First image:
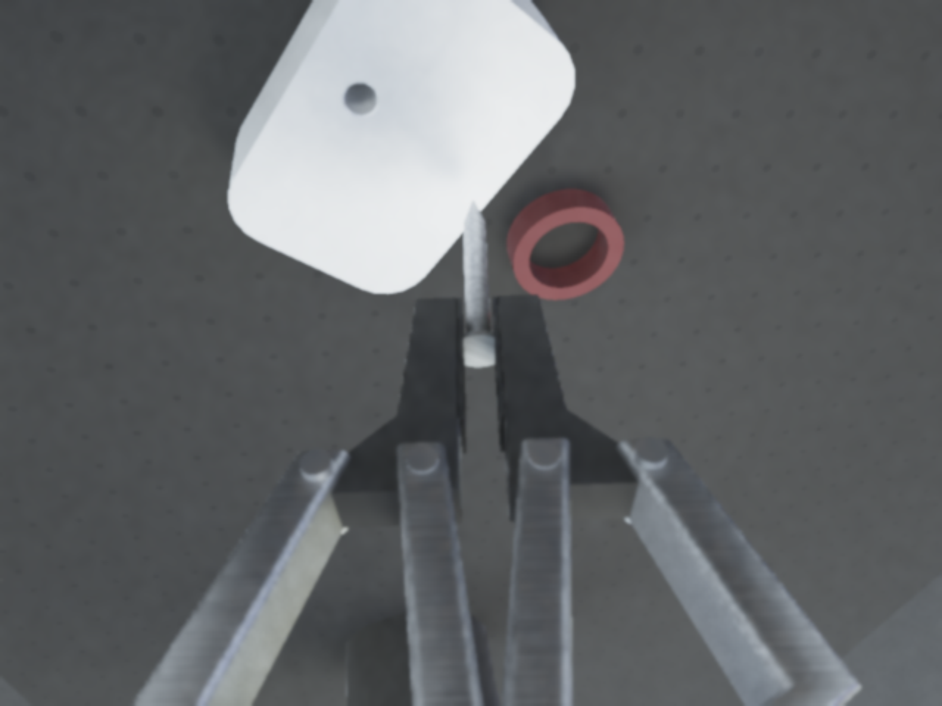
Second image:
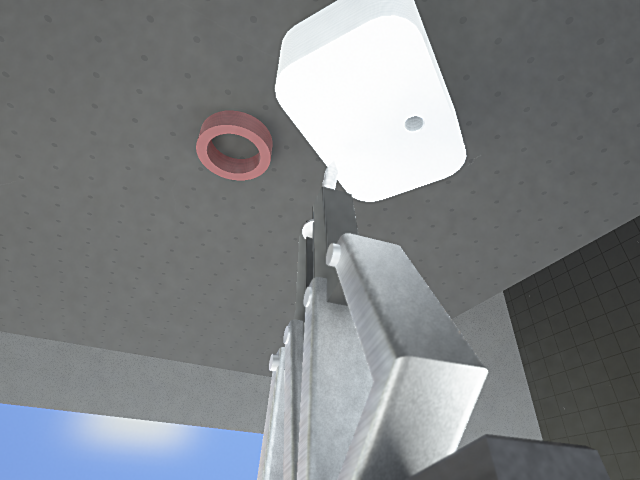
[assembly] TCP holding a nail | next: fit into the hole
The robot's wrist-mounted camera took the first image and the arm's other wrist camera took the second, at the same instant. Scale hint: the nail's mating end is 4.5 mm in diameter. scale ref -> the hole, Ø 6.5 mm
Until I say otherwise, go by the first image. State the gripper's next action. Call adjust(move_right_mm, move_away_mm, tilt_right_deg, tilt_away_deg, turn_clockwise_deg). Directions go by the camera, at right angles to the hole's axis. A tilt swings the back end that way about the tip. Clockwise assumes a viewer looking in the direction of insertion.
adjust(-17.7, -24.3, 9, -9, 0)
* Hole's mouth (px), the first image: [361, 100]
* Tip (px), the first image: [473, 201]
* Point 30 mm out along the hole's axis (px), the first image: [370, 179]
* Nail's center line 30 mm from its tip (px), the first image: [477, 310]
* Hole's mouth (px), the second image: [414, 124]
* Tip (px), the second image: [333, 161]
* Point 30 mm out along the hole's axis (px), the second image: [425, 188]
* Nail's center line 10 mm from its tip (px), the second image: [330, 176]
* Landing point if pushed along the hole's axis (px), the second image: [333, 149]
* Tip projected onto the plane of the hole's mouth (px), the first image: [468, 186]

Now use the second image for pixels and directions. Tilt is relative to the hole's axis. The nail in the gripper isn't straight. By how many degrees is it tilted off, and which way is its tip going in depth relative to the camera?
12°, tip away from the camera

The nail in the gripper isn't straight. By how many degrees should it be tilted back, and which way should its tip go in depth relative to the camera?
12°, tip toward the camera
